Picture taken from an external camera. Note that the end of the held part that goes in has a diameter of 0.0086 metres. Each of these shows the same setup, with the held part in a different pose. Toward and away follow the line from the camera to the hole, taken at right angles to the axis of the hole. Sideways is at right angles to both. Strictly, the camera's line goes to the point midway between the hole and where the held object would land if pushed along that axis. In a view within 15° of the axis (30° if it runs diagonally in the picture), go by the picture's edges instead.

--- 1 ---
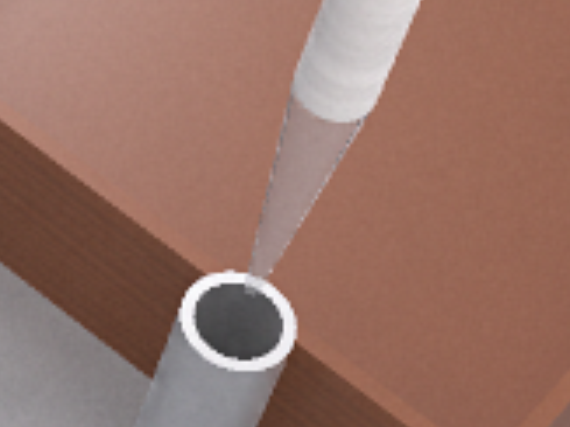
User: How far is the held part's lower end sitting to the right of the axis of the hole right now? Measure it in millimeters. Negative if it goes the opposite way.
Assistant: 0.0

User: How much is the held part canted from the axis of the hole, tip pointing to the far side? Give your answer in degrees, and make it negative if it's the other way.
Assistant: 0

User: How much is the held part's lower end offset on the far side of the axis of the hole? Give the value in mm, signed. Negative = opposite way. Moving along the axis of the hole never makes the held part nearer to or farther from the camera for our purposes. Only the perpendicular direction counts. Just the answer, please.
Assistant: 0.0

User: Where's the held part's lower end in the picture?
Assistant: [251, 288]

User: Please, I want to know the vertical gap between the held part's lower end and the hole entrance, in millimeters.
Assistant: 7.3

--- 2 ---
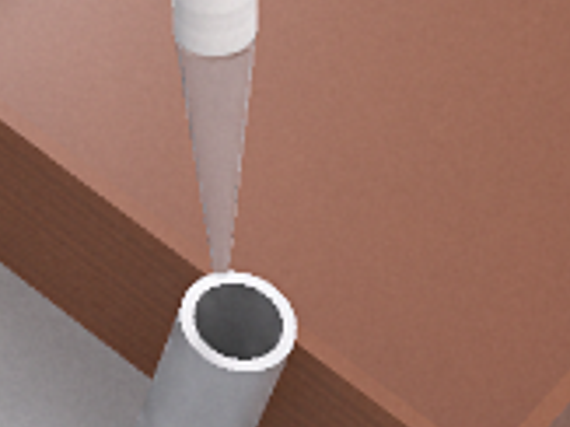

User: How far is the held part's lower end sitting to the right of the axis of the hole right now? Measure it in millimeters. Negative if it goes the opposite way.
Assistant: -3.9

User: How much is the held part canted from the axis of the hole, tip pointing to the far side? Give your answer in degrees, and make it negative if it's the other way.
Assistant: -4

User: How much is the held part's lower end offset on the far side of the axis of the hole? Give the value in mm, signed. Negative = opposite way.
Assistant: +1.8

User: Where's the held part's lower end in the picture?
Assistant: [221, 273]

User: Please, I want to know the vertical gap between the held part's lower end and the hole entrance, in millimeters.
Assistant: 5.3

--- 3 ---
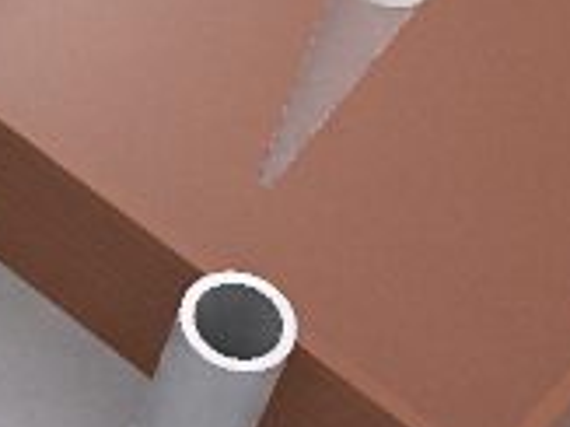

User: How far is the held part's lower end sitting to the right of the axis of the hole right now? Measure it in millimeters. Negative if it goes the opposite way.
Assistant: -3.1

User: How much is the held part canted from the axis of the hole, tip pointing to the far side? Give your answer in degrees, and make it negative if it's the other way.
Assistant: 0

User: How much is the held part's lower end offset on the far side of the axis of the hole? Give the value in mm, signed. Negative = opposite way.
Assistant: -1.7

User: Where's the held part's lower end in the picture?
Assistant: [264, 181]

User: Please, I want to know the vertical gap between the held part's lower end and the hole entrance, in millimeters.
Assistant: 29.9

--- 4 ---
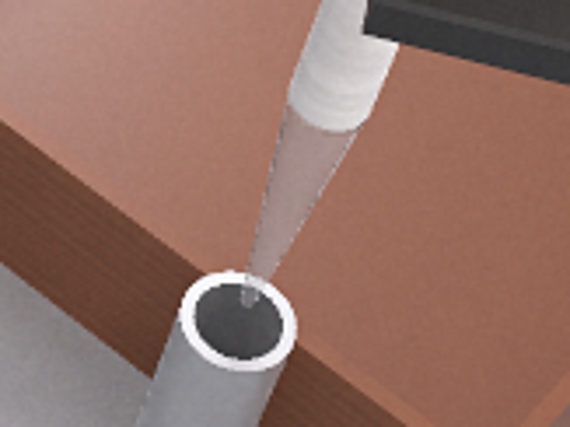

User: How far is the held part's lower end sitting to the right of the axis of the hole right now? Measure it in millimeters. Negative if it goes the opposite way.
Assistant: +0.1

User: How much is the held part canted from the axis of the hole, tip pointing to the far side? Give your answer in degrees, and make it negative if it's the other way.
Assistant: -1

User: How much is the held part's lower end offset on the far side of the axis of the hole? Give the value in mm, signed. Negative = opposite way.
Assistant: +1.4

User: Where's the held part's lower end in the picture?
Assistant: [247, 301]

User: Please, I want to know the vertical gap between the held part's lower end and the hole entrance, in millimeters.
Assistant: 2.4

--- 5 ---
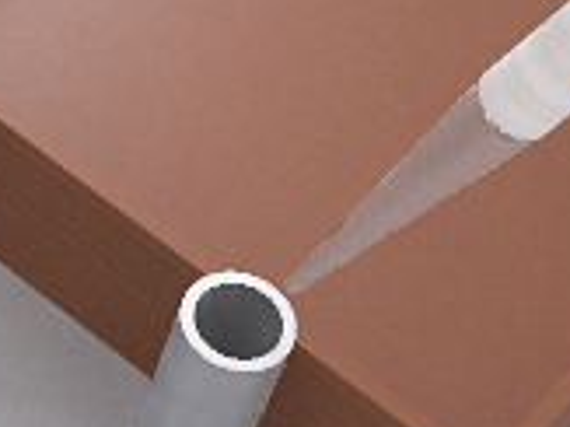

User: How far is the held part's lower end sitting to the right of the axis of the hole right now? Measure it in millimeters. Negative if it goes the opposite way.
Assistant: +4.0

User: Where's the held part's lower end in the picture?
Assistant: [290, 288]

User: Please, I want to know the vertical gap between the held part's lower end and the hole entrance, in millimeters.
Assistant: 9.1

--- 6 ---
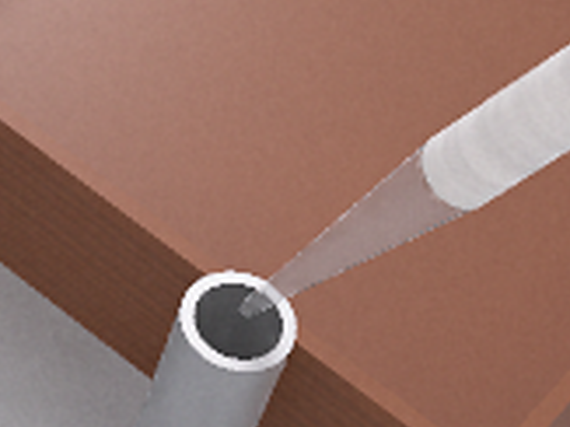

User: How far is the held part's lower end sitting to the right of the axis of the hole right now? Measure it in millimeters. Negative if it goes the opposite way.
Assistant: +0.2

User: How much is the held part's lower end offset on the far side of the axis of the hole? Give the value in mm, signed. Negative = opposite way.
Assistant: +1.4

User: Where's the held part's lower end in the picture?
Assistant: [244, 310]

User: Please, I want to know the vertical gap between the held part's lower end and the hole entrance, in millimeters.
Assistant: 0.5

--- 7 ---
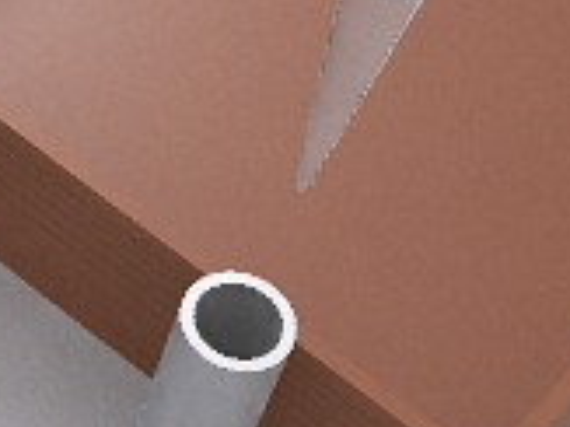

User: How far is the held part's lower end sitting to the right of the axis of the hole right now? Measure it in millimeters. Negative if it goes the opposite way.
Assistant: +0.7

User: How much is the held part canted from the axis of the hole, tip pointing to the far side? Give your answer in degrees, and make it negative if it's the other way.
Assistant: 0

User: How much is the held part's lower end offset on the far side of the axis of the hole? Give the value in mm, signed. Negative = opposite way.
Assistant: -0.5

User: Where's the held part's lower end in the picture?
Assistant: [300, 186]

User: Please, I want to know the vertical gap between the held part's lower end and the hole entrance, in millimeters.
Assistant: 30.0

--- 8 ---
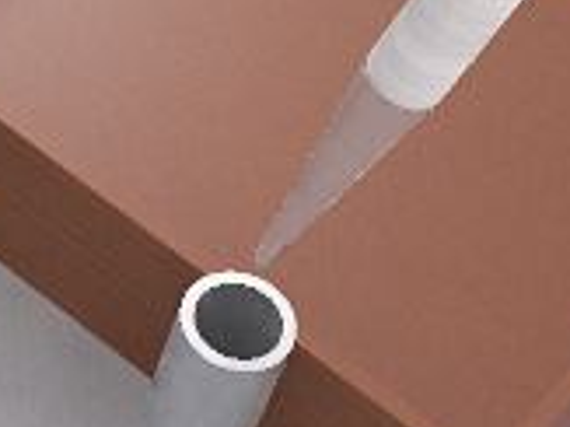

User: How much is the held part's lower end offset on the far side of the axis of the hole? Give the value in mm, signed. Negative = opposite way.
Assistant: +3.8

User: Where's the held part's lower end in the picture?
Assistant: [258, 263]

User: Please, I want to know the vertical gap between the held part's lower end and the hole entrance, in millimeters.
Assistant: 7.1
